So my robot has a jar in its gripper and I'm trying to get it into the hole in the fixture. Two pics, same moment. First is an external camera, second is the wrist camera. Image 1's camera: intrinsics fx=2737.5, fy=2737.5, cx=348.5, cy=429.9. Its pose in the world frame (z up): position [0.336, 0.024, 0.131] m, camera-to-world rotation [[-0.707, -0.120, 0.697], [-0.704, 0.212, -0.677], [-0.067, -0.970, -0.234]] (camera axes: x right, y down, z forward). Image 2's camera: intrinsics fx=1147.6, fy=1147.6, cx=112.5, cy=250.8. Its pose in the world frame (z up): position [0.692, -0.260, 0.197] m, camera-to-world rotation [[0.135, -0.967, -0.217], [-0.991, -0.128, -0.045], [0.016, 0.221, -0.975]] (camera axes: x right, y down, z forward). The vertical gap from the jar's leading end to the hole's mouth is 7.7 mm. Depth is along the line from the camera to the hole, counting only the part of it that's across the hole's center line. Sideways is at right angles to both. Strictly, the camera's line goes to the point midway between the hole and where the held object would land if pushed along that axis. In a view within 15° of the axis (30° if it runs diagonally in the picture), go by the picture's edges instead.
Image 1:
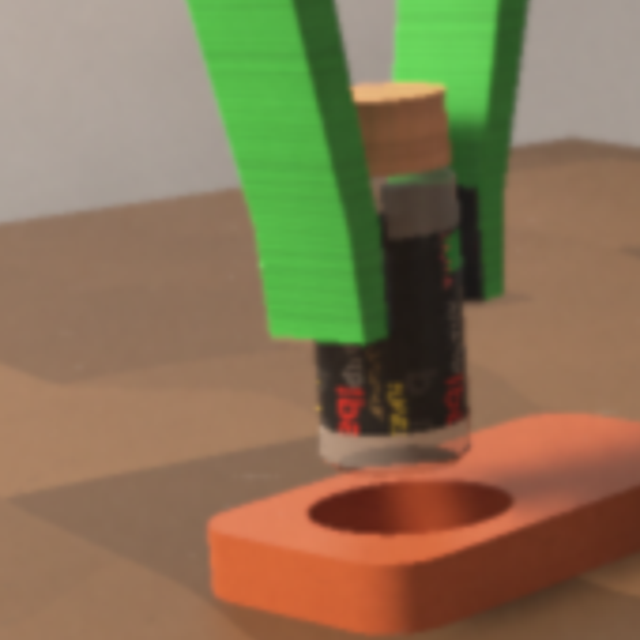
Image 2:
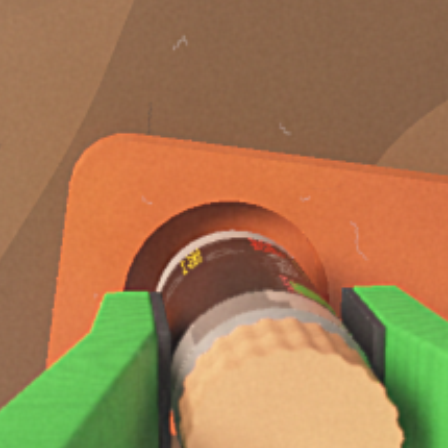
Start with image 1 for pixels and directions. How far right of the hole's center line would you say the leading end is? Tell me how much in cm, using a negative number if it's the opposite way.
-0.16

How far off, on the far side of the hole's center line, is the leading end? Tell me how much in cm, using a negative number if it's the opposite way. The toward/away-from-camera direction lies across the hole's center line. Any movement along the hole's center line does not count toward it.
0.11

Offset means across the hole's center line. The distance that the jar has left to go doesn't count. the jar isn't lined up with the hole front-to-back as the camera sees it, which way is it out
back, away from the camera

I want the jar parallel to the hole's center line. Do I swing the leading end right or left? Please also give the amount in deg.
0°

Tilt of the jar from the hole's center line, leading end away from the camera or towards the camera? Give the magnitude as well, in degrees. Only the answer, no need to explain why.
0°

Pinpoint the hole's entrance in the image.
(410, 506)

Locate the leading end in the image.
(397, 460)

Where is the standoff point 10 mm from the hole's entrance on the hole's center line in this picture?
(406, 448)

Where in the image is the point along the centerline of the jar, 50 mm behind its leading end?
(377, 161)

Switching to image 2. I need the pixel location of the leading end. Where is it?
(231, 303)

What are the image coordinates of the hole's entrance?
(225, 302)

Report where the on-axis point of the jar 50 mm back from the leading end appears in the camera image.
(278, 415)

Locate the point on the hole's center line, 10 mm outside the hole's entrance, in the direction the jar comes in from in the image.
(232, 319)

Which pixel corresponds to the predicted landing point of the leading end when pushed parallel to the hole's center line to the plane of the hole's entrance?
(225, 291)

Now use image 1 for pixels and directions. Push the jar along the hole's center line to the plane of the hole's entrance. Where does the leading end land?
(400, 505)

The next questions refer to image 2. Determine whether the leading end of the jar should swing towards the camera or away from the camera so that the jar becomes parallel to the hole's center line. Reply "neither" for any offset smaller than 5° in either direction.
neither
